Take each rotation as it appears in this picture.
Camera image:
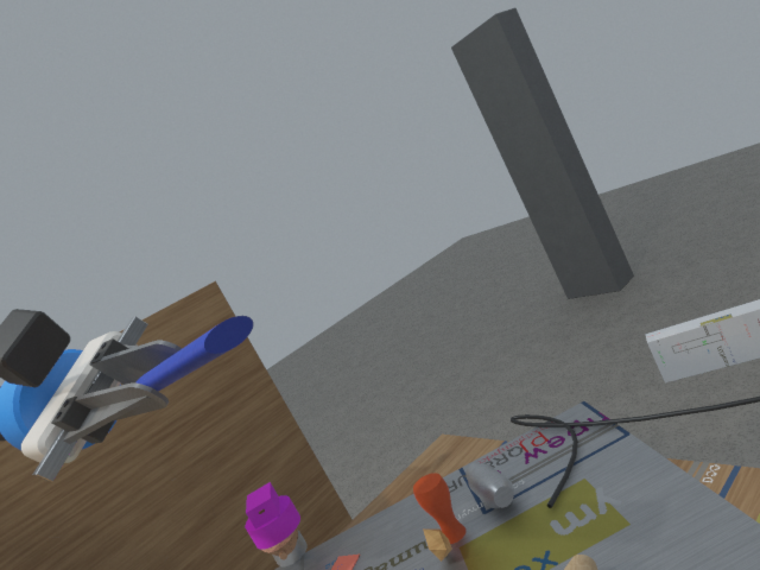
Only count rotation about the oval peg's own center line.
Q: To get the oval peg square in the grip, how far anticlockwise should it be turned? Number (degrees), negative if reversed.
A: 28

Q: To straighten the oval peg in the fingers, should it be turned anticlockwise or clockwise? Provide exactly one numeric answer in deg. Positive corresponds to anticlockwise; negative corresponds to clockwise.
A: 28
